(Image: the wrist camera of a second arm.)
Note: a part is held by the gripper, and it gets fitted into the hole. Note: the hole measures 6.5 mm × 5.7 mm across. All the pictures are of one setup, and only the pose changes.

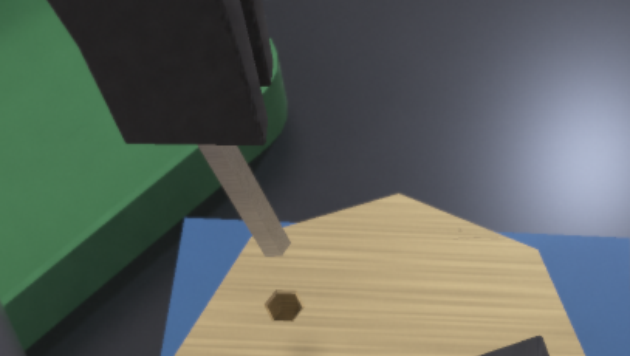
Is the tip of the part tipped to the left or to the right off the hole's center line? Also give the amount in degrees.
right, 9 degrees
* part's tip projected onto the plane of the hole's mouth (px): (291, 304)

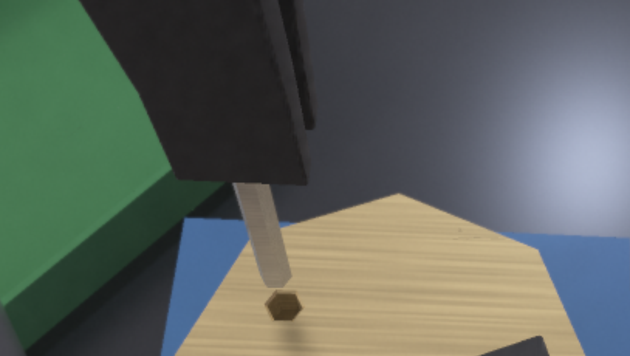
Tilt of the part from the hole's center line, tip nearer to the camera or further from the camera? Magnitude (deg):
0 degrees
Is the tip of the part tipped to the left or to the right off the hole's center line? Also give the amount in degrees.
0 degrees
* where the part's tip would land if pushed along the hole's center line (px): (284, 305)
